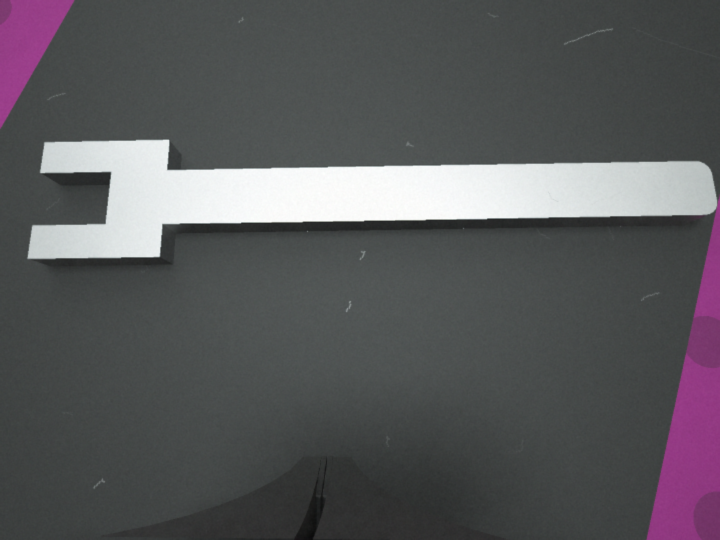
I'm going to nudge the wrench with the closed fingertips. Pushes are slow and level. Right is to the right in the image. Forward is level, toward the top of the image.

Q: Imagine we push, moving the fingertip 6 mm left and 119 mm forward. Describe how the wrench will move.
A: It slides, and turns clockwise by about 20° (seen from above).
